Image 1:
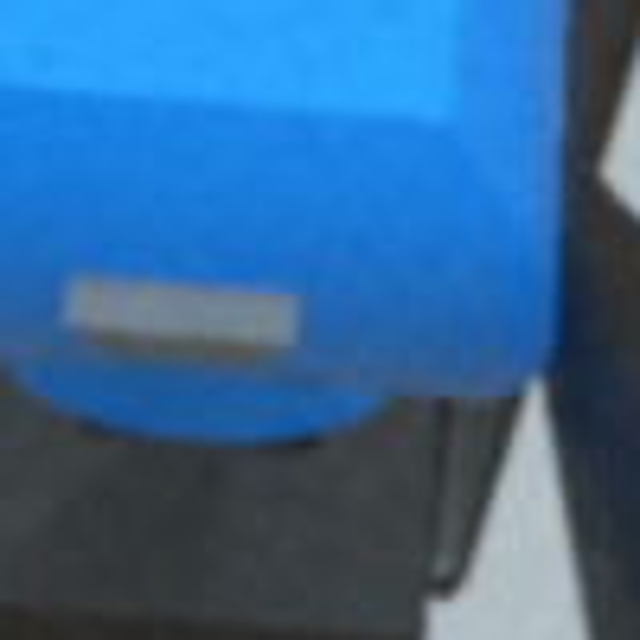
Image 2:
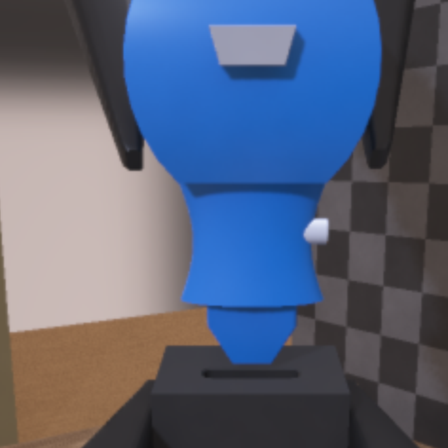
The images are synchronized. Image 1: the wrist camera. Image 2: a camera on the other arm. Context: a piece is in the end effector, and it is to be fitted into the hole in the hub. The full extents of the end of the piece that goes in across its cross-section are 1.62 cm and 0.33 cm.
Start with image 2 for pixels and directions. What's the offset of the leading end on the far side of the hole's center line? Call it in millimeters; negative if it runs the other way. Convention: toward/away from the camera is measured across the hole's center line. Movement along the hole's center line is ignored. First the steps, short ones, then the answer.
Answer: Image 2: leading end at [252, 361], hole at [251, 372]
Image 1: leading end at [195, 425], hole at [199, 409]
Let g be the gap along the axis, d the offset away from image 2's camera, and s the offset to the right in image 2
s ≈ 0.1 mm
In image 2 it looks 2.0 mm out along the axis: 0.93 g + 0.36 d = 2.0
In image 1 it looks -1.1 mm out along the axis: 0.32 g - 0.94 d + 0.06 s = -1.1
Solving: g = 1.5 mm, d = 1.7 mm
Final answer: +1.7
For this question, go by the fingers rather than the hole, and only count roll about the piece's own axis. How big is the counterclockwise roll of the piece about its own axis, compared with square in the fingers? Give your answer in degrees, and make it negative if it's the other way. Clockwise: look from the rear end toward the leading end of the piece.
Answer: -4
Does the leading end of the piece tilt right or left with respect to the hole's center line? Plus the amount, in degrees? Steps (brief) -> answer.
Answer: Leading end at [252, 361]
50 mm back along its center line: [252, 72]
If it were straight, that would be at [252, 72]
The difference has a component of 0.0 px left
At about 6.17 px/mm, that's 0.0 / 6.17 = 0.0 mm
Its rear end leans asin(0.0 / 50) = 0° that way
Final answer: 0 degrees
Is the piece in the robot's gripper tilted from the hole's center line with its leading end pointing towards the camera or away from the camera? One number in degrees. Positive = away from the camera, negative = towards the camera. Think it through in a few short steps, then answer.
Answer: If it were straight, the piece would be seen about 70° from end-on
It's seen about 70° from end-on
Its rear end leans 70 - 70 = 0°
Final answer: 0
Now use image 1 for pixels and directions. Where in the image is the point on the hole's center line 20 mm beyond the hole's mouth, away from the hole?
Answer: [202, 309]
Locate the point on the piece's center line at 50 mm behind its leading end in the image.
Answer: [203, 127]
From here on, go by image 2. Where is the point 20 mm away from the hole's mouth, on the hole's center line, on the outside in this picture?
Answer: [251, 265]
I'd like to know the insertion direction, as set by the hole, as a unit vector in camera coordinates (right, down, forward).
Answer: [0.00, 0.93, 0.36]
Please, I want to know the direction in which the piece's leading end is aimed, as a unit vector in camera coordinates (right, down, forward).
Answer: [0.00, 0.93, 0.36]
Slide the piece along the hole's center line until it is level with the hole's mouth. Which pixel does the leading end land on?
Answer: [252, 369]
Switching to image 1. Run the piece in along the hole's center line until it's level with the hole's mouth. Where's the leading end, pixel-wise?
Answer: [195, 432]
